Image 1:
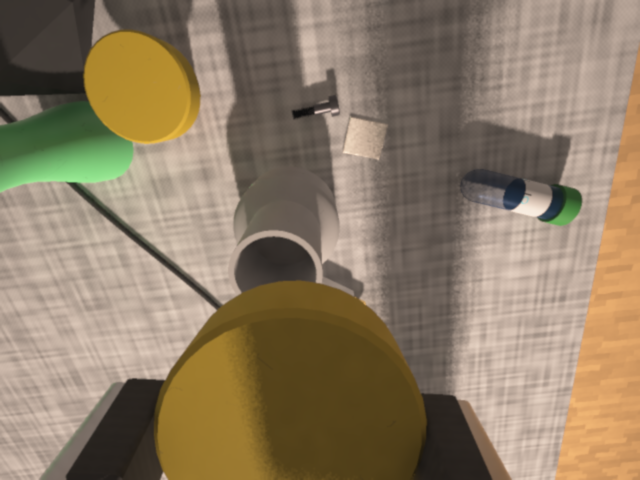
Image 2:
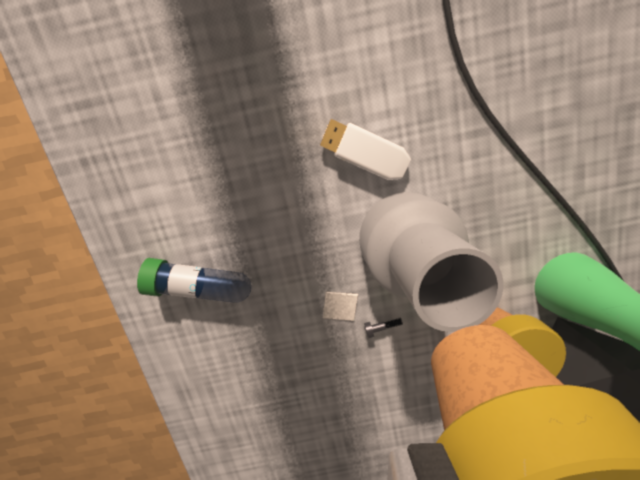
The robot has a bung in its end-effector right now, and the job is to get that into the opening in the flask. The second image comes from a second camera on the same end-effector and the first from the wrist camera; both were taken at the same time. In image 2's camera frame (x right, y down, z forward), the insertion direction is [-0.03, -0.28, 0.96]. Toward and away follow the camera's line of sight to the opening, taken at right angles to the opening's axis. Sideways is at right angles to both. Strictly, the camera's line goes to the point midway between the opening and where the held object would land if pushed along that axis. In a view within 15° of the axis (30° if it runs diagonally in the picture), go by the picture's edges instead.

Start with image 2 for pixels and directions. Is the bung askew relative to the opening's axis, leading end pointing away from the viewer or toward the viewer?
toward
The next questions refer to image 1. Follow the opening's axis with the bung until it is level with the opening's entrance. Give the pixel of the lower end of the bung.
(304, 267)
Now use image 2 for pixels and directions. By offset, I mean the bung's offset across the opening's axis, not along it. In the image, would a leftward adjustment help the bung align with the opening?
No
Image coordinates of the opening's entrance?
(458, 291)
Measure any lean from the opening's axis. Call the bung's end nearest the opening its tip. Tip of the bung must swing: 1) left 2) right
1
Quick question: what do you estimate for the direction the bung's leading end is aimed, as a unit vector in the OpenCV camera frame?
[-0.03, -0.46, 0.89]
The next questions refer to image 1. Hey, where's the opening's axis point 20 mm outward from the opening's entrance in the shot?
(267, 306)
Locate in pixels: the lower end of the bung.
(300, 324)
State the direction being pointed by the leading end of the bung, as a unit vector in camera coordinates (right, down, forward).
[-0.02, -0.18, 0.98]
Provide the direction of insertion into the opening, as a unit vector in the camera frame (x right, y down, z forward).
[-0.01, -0.37, 0.93]
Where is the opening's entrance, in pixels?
(275, 274)
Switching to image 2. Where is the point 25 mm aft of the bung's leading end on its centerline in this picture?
(525, 451)
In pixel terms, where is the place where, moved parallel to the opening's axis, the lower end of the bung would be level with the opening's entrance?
(429, 300)
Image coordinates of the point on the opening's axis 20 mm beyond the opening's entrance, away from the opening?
(485, 319)
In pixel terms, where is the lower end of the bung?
(471, 356)
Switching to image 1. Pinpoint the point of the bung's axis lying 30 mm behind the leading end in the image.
(294, 402)
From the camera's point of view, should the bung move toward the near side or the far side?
Toward the far side.
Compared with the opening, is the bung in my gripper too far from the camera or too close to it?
It's too close to the camera.
